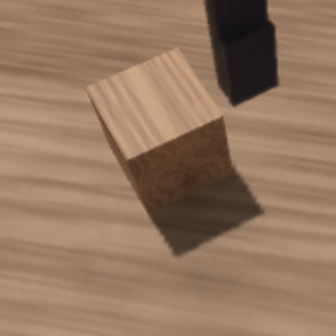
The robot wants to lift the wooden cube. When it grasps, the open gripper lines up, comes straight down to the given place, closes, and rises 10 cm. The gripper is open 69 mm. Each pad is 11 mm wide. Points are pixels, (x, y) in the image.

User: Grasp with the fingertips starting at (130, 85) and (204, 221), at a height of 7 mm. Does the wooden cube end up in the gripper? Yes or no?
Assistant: Yes
